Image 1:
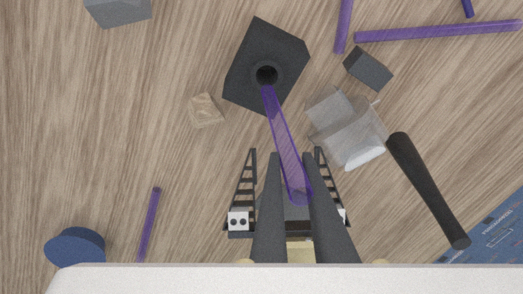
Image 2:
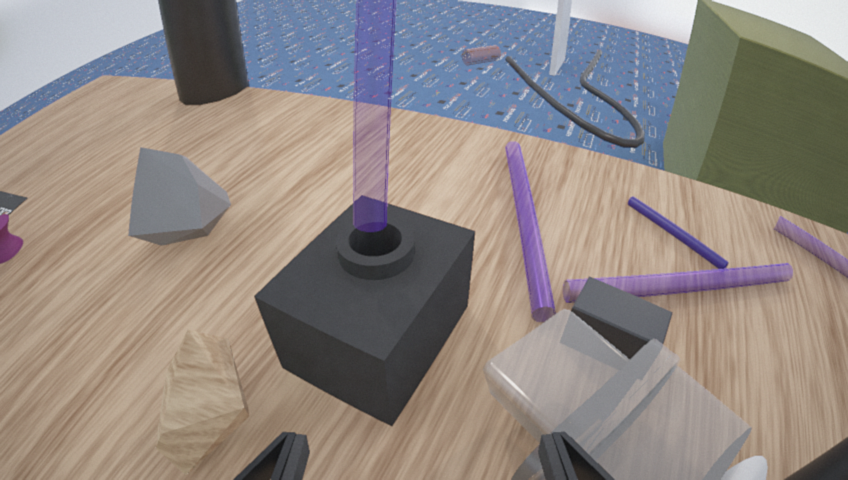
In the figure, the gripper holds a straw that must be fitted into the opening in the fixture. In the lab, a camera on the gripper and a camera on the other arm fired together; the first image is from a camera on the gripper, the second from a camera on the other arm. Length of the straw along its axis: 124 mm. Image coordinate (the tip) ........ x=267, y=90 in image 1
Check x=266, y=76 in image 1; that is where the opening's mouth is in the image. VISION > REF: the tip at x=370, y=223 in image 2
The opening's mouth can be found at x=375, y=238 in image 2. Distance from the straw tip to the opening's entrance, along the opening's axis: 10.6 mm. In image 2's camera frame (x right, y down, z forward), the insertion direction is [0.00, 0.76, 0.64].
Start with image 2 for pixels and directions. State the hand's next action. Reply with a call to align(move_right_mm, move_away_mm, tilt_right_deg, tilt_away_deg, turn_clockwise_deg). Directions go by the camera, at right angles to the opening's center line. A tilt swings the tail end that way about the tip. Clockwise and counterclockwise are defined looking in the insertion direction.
align(1.0, 6.2, -5, -8, 0)
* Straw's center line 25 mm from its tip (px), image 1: x=271, y=102
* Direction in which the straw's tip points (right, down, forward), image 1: [-0.08, -0.45, 0.89]
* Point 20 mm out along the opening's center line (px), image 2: x=370, y=181
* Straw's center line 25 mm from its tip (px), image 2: x=371, y=135
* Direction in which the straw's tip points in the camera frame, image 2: [-0.07, 0.85, 0.53]
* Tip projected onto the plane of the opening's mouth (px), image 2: x=372, y=252
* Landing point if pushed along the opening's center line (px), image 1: x=266, y=84

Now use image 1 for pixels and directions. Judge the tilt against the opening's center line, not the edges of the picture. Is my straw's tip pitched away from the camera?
Yes.

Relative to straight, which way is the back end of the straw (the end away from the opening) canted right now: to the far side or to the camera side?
Camera side
